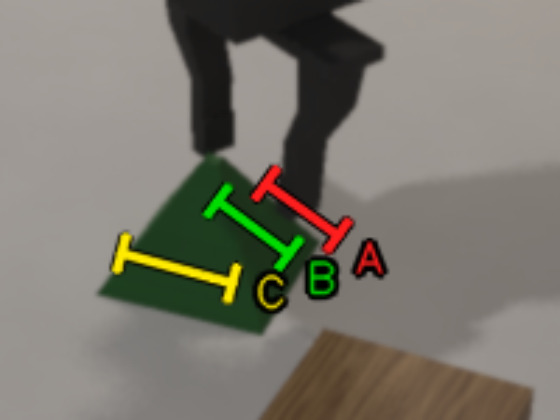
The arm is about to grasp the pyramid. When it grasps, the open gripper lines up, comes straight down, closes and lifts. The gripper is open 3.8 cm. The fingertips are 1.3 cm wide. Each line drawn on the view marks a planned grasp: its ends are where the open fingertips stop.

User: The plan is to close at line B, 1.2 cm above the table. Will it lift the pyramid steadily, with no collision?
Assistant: No
